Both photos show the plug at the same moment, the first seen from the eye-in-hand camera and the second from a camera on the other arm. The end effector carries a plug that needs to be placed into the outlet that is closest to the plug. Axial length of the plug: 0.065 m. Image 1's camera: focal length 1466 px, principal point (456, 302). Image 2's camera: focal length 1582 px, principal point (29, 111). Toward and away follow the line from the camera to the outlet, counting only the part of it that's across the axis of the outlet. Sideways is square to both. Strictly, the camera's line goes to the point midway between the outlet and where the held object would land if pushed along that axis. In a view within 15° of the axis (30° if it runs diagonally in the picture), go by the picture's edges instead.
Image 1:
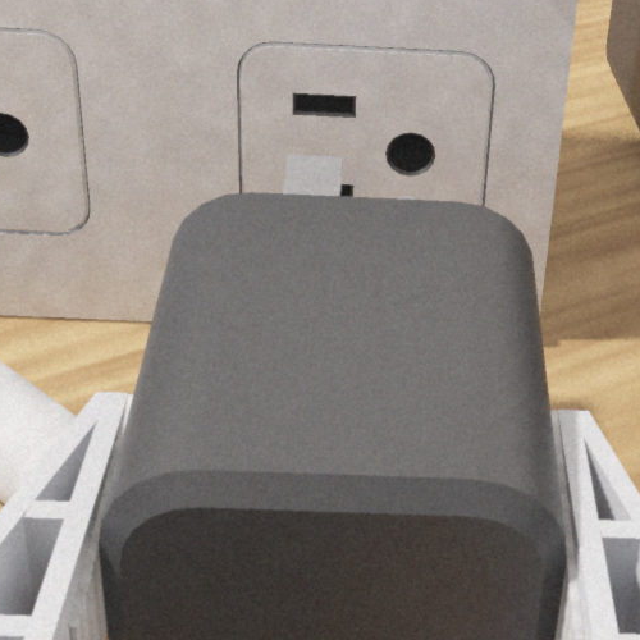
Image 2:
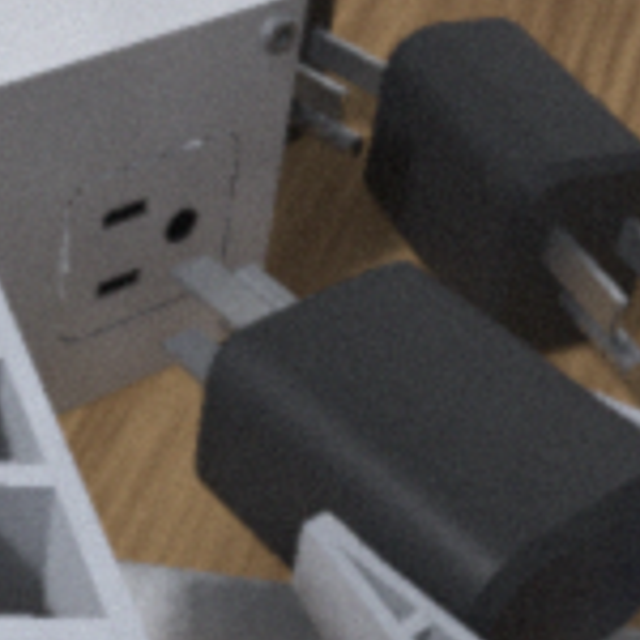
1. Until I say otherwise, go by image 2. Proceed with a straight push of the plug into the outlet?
Yes. It's lined up and straight, so guide it straight in.
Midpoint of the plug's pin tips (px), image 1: (358, 208)
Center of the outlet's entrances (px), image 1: (364, 152)
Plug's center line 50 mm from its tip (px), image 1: (340, 496)
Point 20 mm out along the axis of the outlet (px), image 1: (358, 238)
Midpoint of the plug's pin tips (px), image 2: (209, 289)
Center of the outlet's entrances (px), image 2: (149, 238)
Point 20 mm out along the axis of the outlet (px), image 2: (239, 314)
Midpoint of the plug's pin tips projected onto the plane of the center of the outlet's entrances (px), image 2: (148, 237)
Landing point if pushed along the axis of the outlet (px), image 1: (362, 150)
